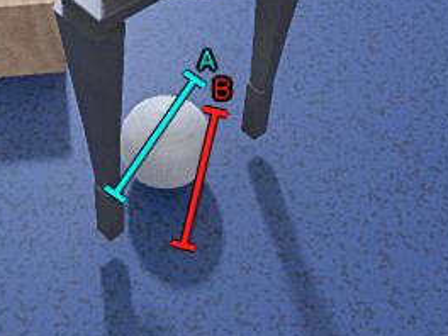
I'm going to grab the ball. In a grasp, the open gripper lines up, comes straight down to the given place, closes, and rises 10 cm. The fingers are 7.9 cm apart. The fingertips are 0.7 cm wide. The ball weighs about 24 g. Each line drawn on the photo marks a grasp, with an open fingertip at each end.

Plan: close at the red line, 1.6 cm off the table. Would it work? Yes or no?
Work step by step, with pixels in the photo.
Open fingertips: [183, 245] and [215, 111]
Way in: clear.
The fingers overlap it by 2.0 cm from their tips.
They only catch its edge, so the first finger pushes it aside.
Answer: No
